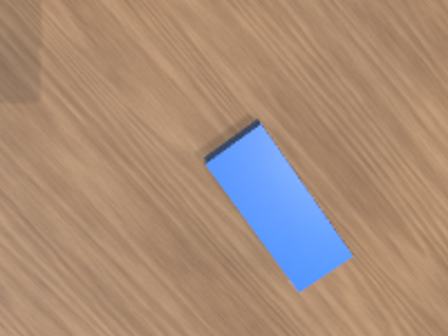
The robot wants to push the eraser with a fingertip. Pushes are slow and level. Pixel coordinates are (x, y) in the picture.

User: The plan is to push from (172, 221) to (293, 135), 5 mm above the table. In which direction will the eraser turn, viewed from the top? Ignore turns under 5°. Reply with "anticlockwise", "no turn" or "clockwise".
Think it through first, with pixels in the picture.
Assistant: In the picture, it goes mostly right.
The center of mass is at (278, 206).
The push's line passes above the center of mass.
Pushing right, above the center of mass, turns it clockwise.
Answer: clockwise
